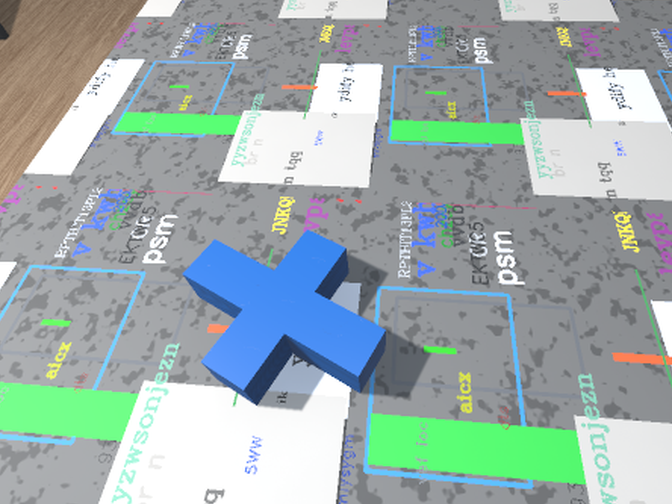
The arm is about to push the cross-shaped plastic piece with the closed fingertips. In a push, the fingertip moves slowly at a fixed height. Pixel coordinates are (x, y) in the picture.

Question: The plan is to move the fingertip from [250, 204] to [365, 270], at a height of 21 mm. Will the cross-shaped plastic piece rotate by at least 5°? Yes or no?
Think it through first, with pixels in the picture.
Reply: In the picture, it goes mostly right.
The center of mass is at [283, 312]. Projected to the push's height, it's at [281, 306].
The push's line passes above the center of mass.
Pushing right, above the center of mass, turns it clockwise.
Answer: Yes
